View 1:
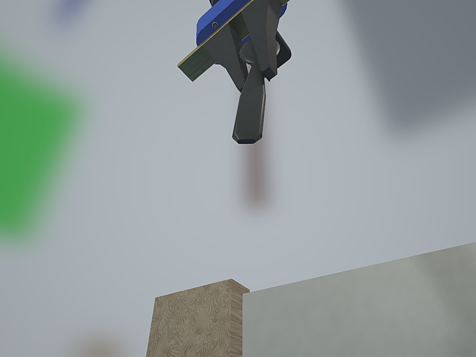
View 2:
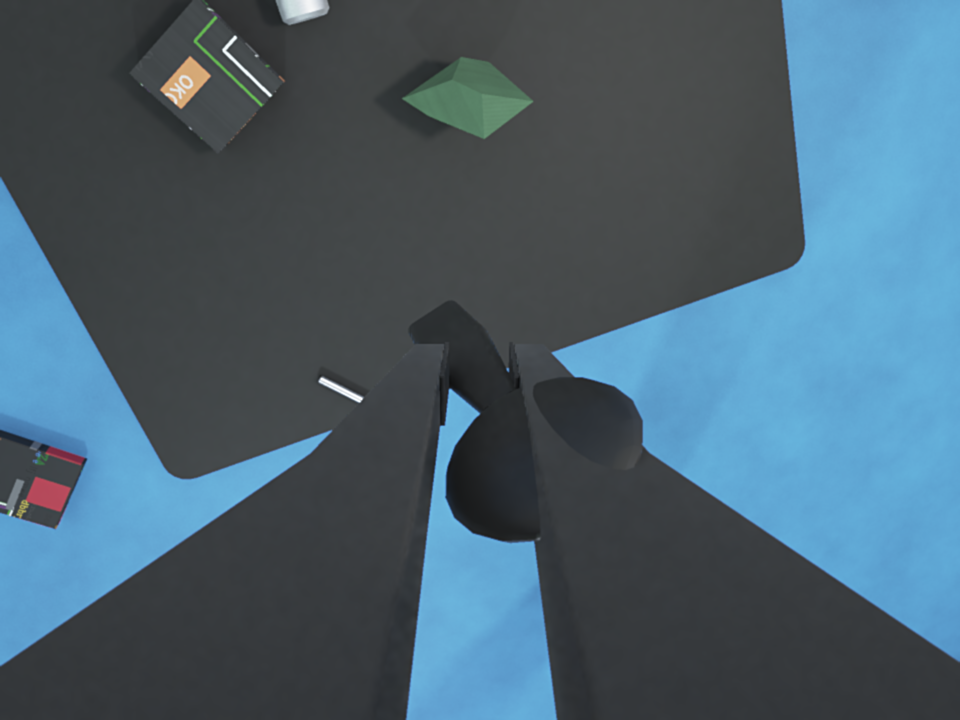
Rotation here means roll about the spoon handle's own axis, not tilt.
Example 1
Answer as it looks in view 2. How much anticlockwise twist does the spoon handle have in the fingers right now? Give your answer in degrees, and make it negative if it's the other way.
31
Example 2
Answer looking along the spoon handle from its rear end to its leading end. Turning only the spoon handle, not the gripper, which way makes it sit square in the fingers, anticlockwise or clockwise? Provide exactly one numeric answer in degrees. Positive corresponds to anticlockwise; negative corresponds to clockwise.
-31
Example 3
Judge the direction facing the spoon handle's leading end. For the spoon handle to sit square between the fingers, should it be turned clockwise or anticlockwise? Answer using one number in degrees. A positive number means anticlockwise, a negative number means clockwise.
31
